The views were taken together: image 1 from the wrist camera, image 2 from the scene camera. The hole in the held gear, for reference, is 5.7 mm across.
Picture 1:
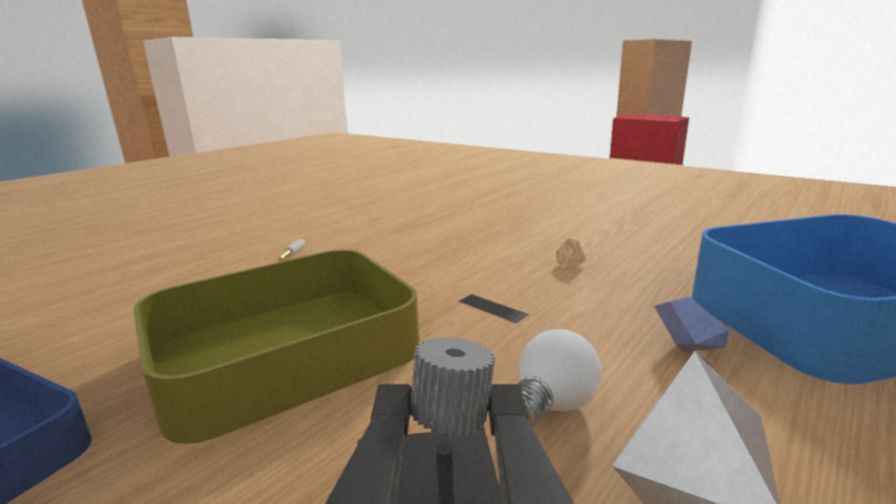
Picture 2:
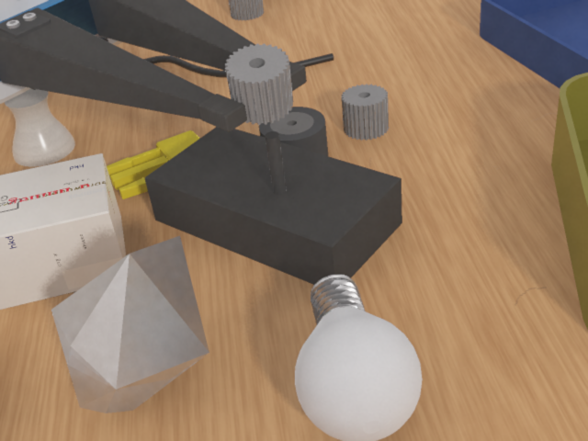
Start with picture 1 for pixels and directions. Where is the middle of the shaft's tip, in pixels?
(444, 447)

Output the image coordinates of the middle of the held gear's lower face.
(448, 412)

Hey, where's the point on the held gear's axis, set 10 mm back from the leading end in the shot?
(451, 381)

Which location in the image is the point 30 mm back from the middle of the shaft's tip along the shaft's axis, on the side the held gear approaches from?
(440, 362)

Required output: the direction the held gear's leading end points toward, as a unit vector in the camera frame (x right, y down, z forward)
[-0.11, 0.97, 0.21]

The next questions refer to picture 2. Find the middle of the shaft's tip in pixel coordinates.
(272, 135)

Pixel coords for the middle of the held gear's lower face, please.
(262, 104)

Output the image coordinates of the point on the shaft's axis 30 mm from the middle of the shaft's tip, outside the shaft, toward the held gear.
(262, 62)

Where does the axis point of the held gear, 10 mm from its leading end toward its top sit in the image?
(259, 82)

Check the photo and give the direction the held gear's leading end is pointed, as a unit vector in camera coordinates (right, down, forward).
[0.08, 0.66, 0.75]

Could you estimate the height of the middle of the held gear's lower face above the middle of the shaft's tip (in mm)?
14

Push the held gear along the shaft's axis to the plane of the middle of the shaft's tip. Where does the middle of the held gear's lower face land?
(267, 136)

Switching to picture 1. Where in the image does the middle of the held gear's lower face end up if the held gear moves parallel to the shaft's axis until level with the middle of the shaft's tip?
(449, 449)

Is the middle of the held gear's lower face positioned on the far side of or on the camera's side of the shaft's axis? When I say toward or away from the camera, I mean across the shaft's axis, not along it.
Camera's side

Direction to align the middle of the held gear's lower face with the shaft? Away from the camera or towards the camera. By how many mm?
1 mm away

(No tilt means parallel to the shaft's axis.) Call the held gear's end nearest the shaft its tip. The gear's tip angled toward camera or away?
toward
